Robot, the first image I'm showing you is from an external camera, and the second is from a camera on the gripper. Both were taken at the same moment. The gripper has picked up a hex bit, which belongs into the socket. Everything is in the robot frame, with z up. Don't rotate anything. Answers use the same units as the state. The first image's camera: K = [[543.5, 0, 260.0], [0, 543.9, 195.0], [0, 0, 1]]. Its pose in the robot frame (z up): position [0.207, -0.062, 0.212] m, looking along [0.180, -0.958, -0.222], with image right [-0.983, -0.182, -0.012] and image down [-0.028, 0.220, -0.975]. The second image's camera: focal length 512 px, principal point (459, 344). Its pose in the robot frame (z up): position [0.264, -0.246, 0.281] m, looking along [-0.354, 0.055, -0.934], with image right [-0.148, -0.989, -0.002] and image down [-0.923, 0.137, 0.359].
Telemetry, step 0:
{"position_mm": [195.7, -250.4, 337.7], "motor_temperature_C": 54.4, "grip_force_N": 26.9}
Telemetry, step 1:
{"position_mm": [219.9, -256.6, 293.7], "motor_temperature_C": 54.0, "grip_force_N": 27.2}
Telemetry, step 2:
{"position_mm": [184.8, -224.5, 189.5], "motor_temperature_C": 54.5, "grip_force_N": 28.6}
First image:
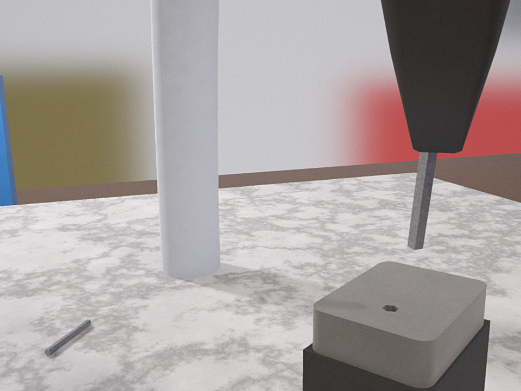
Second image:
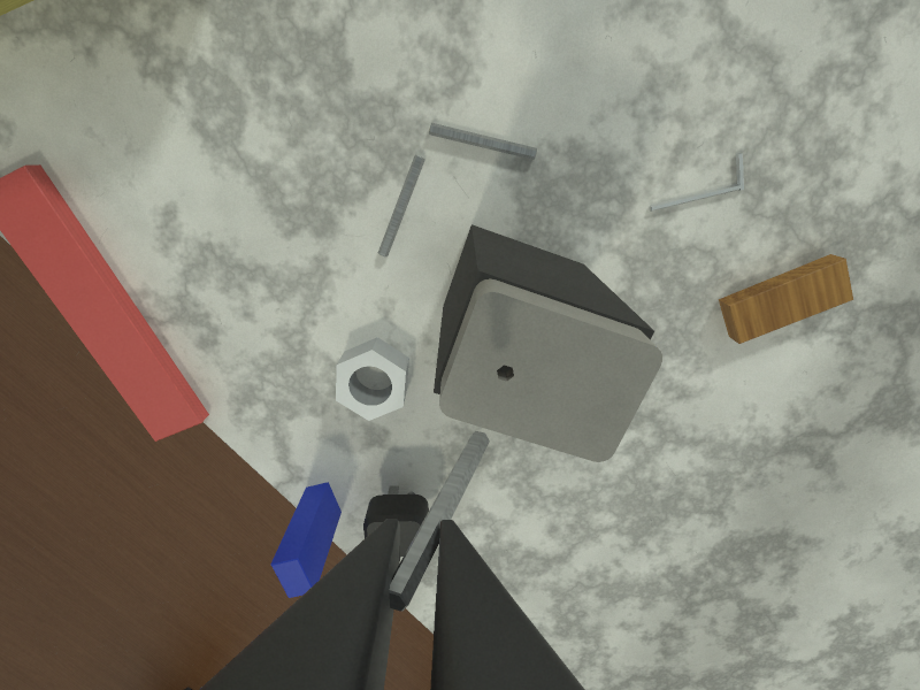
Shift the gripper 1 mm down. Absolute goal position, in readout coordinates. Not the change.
[184.8, -224.5, 188.5]
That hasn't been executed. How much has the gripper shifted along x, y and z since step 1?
[-35.1, 32.1, -104.2]
